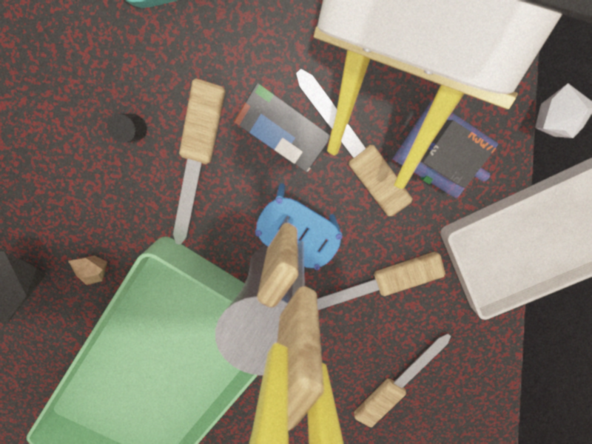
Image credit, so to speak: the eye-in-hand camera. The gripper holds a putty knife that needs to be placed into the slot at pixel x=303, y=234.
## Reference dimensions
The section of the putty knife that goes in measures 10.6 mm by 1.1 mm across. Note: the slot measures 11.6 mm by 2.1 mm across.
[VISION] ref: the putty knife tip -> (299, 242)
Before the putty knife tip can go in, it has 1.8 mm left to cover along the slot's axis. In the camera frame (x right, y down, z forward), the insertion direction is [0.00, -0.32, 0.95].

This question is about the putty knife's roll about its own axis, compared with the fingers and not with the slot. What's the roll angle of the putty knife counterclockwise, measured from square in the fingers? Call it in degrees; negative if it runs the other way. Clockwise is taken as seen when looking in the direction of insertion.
-2

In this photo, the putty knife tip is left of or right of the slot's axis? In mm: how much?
3.4 mm left

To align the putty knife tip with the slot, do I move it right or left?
Right

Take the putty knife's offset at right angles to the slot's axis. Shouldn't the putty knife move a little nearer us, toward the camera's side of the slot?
Yes

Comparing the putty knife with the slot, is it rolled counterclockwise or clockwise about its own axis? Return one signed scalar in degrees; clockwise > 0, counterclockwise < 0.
-2
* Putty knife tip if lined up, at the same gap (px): (303, 235)

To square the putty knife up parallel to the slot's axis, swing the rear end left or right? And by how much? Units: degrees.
1° right

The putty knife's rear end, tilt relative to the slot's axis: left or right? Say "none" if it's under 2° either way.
none
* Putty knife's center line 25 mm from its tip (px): (298, 259)

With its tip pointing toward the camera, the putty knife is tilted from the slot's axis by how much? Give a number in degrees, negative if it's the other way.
1
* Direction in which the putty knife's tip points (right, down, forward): [0.02, -0.35, 0.94]
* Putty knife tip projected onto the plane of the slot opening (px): (299, 241)
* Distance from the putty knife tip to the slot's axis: 6.0 mm
